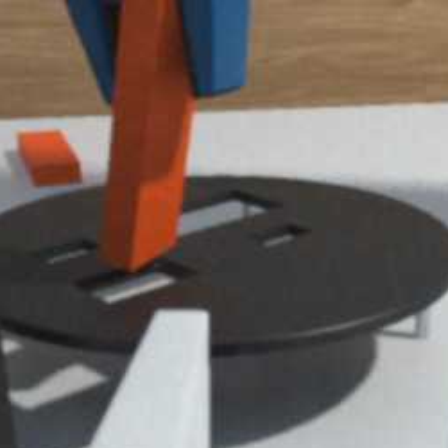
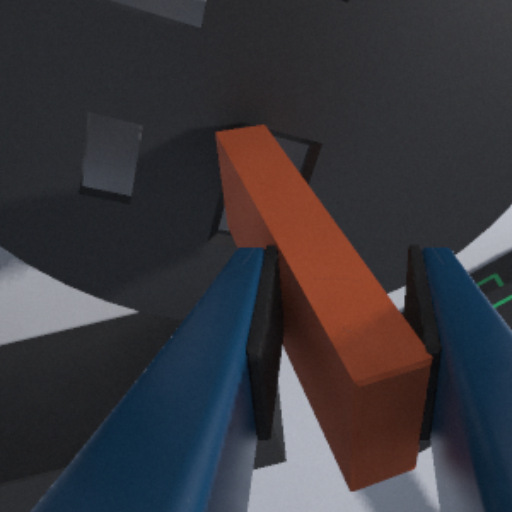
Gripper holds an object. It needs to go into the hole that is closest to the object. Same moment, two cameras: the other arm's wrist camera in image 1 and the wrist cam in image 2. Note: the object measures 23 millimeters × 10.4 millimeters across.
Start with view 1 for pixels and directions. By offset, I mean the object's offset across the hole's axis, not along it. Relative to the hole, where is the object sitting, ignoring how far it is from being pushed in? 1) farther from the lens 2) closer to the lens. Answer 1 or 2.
1
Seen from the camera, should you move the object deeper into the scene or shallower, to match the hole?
Shallower
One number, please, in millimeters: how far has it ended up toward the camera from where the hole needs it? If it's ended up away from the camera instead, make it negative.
-8.1 mm
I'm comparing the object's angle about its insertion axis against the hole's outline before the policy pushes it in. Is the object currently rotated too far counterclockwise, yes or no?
Yes.
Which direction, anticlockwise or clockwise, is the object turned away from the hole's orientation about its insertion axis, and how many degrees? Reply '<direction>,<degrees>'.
anticlockwise,19
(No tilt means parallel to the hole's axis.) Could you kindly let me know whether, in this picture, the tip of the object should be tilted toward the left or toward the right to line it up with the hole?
The tip should be tilted toward the right.
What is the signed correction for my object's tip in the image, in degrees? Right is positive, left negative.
9°
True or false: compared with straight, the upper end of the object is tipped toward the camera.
True
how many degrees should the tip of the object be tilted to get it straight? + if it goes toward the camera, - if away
+9°
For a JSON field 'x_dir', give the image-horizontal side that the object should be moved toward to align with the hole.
left
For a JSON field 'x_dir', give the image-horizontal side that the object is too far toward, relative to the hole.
right
